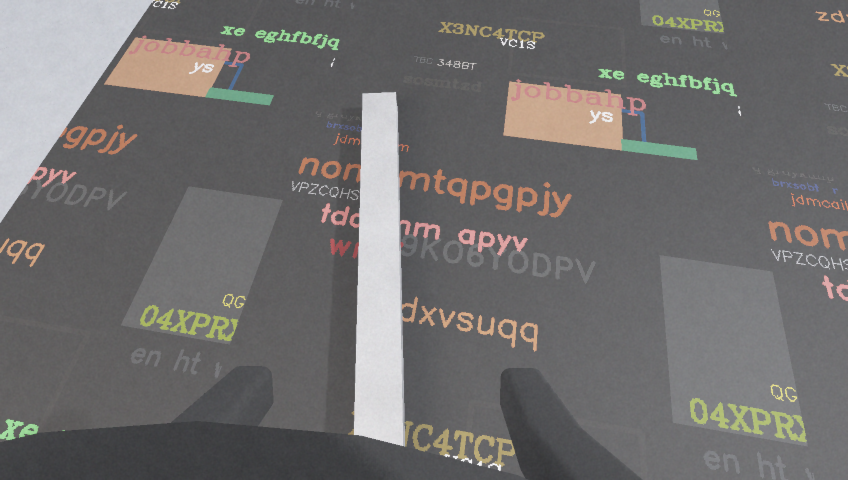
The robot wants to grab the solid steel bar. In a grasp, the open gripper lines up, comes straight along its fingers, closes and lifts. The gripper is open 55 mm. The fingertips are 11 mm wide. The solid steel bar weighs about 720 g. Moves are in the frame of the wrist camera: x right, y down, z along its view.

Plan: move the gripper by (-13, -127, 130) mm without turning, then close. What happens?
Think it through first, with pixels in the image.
Open fingertips: (333, 73) and (434, 73)
Their height above the table: 59 mm
Way in: clear.
Between the pads: nothing. They close 46 mm short of it.
Answer: The fingers miss it, and close on air.
